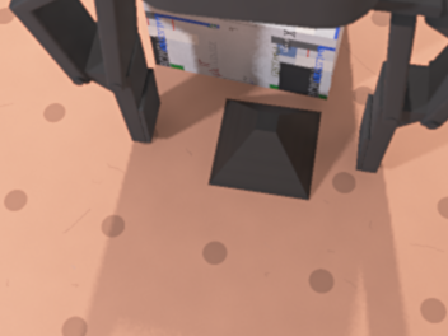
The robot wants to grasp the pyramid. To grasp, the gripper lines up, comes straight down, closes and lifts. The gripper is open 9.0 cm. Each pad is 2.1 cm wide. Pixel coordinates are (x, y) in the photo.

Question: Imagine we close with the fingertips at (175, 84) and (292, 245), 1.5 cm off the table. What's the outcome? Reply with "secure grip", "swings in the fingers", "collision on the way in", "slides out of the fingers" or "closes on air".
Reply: slides out of the fingers
